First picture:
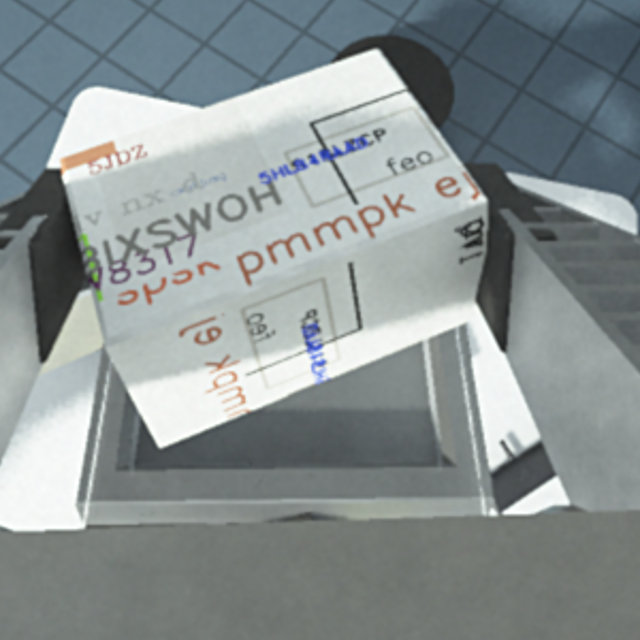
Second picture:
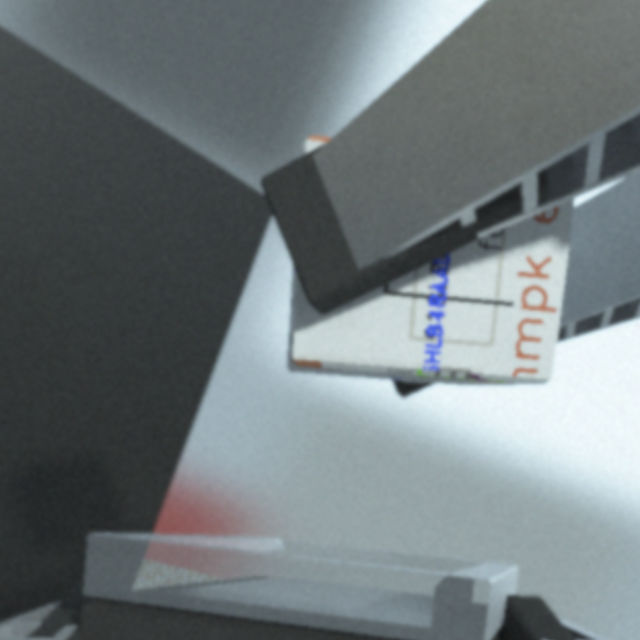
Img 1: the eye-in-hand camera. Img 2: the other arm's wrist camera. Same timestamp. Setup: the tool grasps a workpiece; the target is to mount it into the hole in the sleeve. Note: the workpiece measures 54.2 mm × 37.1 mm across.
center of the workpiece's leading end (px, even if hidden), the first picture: (288, 292)
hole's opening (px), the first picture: (287, 360)
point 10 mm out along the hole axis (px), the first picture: (287, 332)
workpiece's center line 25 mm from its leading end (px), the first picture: (264, 195)
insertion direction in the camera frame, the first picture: [-0.03, 0.70, 0.71]
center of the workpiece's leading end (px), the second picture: (396, 377)
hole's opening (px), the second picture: (345, 552)
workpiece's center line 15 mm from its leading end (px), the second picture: (404, 286)
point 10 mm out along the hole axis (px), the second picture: (351, 495)
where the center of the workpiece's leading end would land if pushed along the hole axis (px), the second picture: (377, 555)
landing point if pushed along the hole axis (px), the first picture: (287, 386)
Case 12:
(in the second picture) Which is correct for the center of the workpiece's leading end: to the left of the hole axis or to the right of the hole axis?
right
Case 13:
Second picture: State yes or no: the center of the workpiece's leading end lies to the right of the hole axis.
yes
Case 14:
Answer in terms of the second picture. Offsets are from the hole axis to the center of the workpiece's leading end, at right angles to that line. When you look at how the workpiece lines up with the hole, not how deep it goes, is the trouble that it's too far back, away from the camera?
No
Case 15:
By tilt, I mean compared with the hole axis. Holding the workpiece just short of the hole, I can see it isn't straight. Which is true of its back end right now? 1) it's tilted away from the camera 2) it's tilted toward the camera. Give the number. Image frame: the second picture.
2
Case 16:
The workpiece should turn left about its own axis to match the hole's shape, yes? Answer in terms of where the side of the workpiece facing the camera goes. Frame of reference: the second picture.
yes
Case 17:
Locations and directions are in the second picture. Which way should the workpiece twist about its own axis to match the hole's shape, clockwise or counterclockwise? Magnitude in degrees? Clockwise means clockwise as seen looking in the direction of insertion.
clockwise, 20 deg
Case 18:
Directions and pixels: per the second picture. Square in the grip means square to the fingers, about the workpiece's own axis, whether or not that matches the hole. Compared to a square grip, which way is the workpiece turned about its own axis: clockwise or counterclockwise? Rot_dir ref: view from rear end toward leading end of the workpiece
counterclockwise
